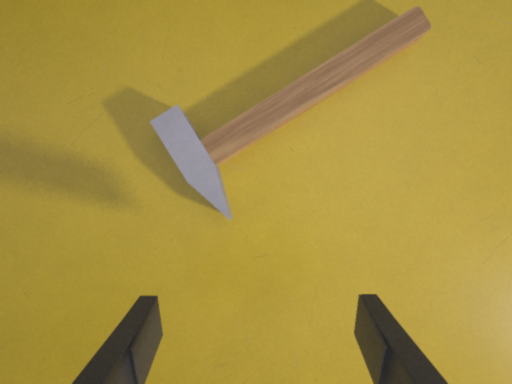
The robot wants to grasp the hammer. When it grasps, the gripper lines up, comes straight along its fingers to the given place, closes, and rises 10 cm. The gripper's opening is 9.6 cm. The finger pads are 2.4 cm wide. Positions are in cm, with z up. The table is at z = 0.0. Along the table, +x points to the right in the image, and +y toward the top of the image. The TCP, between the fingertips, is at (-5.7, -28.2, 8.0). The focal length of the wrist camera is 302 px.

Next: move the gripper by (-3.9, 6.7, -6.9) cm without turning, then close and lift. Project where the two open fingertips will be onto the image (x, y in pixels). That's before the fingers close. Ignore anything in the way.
(138, 183) and (270, 182)

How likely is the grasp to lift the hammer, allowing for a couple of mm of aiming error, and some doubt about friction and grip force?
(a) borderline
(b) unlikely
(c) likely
c
